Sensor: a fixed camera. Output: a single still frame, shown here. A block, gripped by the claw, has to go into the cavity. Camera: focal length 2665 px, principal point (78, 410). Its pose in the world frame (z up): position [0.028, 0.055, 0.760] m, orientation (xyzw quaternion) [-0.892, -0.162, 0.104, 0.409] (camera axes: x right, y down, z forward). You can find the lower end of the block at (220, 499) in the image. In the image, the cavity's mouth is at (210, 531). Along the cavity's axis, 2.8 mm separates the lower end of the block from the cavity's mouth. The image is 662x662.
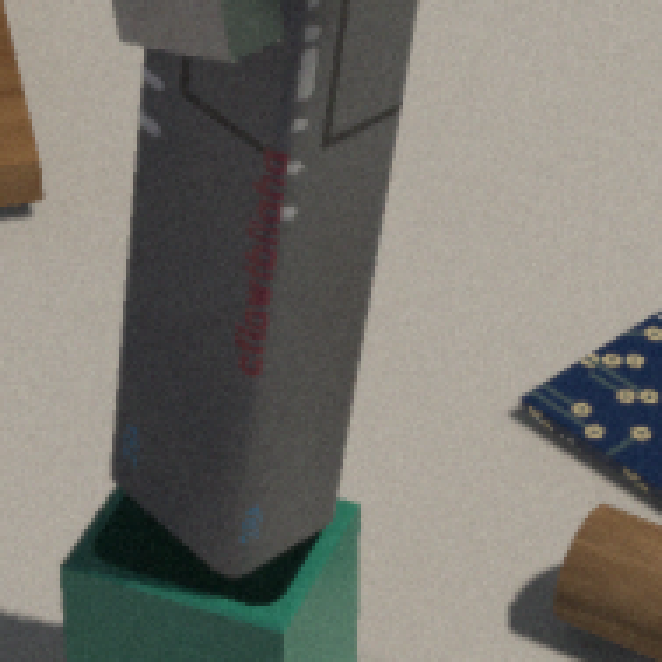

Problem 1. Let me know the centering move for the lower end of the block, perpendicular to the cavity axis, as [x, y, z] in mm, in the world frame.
[-0.5, -1.1, 0.0]
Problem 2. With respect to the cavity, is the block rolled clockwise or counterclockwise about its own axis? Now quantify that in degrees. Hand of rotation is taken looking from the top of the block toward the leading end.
clockwise, 24°
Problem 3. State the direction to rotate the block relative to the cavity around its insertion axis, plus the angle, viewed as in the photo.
counterclockwise, 24°
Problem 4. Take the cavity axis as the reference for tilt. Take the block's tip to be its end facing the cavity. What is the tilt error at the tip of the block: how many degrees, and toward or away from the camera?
3° away from the camera
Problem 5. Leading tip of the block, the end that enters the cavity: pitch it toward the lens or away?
Toward the lens
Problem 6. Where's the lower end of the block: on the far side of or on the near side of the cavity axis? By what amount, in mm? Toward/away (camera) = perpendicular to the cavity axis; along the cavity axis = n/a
far side, 0.9 mm
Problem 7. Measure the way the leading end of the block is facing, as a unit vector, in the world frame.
[-0.11, 0.01, -0.99]
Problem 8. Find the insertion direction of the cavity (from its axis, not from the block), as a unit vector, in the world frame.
[0.00, 0.00, -1.00]
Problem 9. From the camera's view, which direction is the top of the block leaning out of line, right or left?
Right
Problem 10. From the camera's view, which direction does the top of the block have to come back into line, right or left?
Left
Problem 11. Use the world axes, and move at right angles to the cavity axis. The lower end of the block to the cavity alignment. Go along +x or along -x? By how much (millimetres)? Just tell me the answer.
-x, 0.5 mm
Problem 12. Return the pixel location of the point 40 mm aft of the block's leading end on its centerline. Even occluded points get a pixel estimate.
(268, 105)
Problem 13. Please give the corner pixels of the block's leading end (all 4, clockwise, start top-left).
(112, 478), (212, 422), (330, 520), (229, 580)
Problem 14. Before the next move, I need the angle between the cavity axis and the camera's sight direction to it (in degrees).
47°
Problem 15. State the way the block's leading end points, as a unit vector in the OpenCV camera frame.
[-0.05, 0.73, 0.68]
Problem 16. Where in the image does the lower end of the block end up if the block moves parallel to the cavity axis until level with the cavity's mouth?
(221, 524)
